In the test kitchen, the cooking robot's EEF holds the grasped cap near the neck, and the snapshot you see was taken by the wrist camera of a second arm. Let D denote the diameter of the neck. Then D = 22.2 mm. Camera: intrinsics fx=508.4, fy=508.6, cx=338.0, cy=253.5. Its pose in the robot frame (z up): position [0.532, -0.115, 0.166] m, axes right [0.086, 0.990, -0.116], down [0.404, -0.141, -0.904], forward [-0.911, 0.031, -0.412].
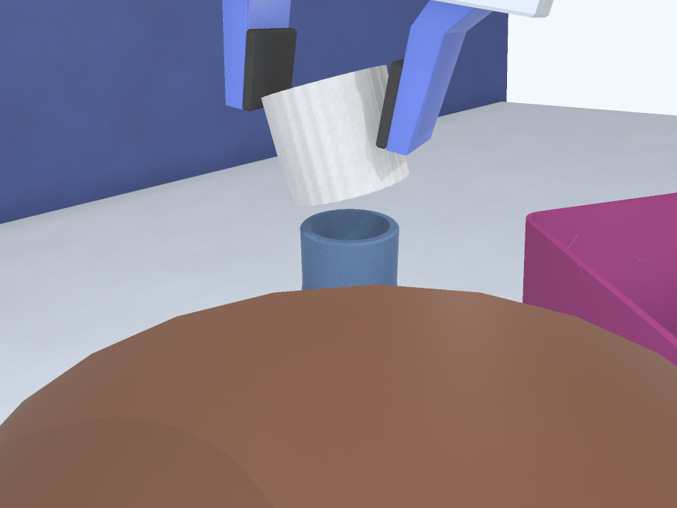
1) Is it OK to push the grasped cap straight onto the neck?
Not yet. Tilt the grasped cap's tail end 14° to the right and 7° toward the viewer, pivoting on its leading end. Shift the grasped cap 2.5 mm toward the viewer. Then guide it straight on.

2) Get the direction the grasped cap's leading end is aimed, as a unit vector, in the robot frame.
[0.13, 0.12, -0.98]

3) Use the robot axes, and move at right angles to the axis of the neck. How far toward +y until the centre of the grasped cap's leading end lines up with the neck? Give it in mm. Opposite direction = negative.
-0.2

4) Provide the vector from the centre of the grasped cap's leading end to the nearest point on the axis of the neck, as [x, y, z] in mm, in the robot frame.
[2.5, -0.2, 0.0]

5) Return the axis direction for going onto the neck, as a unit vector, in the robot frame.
[-0.01, -0.11, -0.99]
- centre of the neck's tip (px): (349, 224)
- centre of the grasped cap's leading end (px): (349, 187)
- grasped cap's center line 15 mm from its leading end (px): (332, 119)
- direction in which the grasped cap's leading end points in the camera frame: [0.24, 0.93, 0.29]
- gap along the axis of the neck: 8.0 mm
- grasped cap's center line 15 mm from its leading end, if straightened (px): (349, 118)
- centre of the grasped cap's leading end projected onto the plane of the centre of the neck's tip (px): (349, 220)
